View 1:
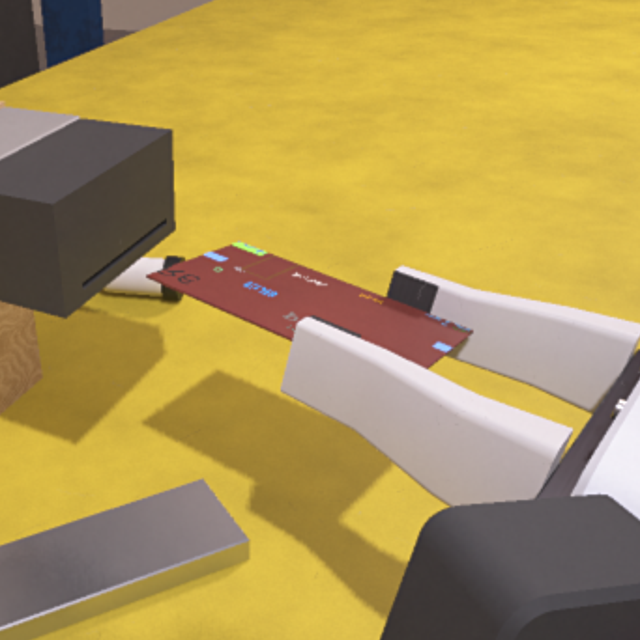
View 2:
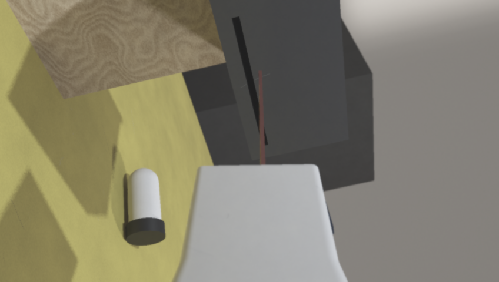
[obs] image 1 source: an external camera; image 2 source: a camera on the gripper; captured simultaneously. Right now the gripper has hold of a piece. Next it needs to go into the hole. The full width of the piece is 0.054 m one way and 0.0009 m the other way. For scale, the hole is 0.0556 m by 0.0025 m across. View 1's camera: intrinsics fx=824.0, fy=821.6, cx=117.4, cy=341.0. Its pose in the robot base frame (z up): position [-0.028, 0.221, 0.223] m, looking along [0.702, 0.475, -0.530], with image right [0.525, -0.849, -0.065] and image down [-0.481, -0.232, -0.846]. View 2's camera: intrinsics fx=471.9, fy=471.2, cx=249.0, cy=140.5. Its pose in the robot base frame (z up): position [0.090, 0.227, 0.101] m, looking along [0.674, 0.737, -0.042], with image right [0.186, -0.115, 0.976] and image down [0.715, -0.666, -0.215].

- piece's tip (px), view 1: (195, 258)
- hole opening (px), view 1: (127, 251)
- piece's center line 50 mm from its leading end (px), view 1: (327, 311)
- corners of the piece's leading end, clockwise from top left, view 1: (148, 273), (236, 242), (236, 244), (148, 276)
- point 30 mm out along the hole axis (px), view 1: (206, 268)
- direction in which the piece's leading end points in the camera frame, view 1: [-0.75, -0.38, 0.53]
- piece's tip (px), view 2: (260, 147)
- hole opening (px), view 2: (252, 88)
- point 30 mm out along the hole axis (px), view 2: (263, 147)
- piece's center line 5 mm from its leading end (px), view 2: (261, 156)
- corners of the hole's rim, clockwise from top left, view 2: (231, 18), (239, 16), (268, 144), (262, 146)
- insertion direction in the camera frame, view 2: [-0.11, -0.67, 0.74]
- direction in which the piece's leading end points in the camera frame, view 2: [0.00, -0.56, 0.83]
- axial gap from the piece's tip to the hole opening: 22 mm
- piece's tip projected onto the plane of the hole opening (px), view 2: (252, 104)
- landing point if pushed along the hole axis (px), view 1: (138, 246)
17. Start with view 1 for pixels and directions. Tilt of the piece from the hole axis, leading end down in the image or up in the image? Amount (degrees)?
up, 9 deg
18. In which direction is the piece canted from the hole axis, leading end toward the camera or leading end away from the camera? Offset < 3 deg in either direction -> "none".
away
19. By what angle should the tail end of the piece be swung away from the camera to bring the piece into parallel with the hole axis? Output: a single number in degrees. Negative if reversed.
+6
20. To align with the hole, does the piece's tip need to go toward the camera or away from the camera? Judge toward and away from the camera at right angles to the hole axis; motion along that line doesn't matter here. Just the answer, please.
toward
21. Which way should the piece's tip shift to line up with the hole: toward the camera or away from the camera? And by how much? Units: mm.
toward, 7 mm
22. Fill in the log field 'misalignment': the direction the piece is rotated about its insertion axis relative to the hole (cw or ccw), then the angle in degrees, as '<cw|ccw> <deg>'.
cw 10
